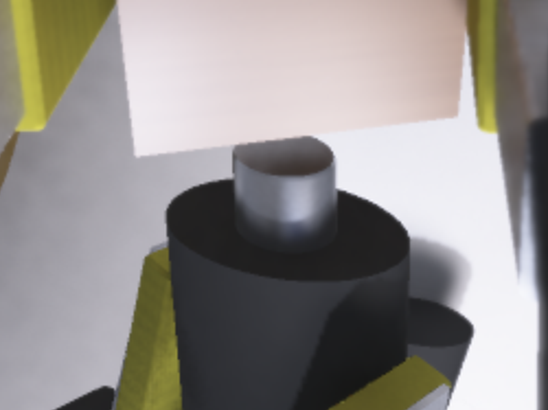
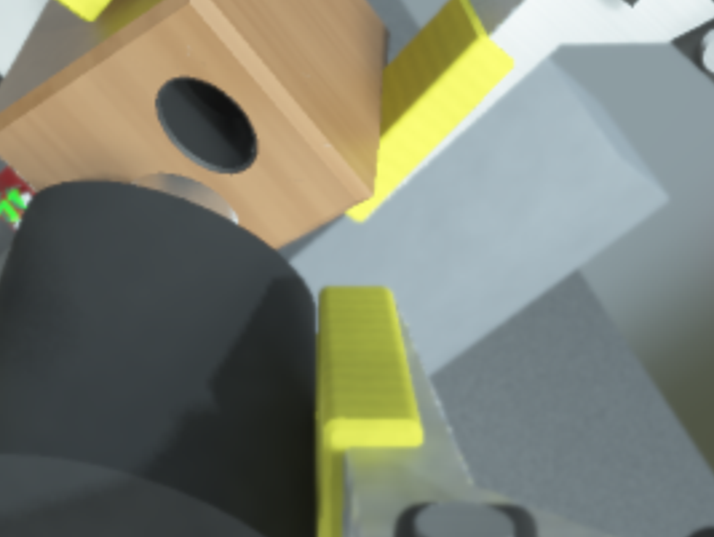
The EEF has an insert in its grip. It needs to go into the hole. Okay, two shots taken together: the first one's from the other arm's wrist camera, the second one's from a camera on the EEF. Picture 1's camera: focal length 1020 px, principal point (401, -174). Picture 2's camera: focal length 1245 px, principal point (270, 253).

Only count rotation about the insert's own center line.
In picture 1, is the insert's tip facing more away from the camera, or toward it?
Toward
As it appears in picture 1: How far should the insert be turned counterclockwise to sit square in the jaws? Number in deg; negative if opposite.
-28
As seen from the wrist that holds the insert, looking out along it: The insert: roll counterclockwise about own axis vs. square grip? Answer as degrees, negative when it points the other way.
-28
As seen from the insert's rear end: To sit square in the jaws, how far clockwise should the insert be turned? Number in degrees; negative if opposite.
-28
